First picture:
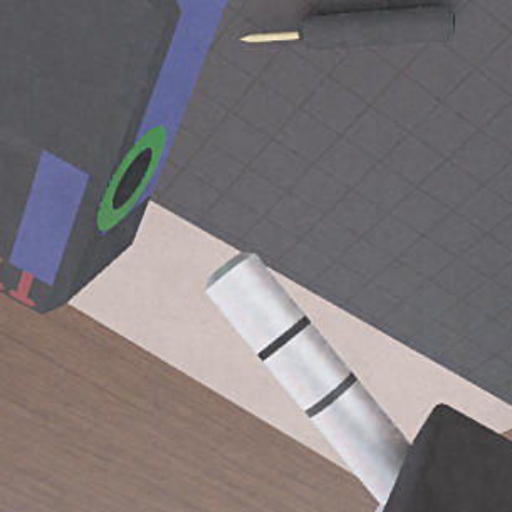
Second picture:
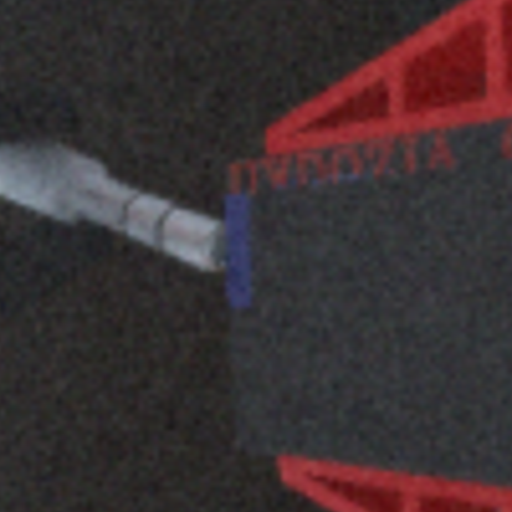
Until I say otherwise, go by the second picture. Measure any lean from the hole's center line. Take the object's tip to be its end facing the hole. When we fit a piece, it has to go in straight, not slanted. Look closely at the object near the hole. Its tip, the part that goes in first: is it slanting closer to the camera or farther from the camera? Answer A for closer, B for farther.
B
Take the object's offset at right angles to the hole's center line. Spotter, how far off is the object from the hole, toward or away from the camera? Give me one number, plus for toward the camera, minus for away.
-1 mm
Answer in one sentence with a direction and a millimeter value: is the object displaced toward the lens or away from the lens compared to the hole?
It is displaced 1 mm away from the lens.
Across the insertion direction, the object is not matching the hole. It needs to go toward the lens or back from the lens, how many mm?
Toward the lens, 1 mm.
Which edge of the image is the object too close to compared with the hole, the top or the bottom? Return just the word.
top
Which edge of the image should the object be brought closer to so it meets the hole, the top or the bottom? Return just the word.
bottom
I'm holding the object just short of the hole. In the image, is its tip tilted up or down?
Down
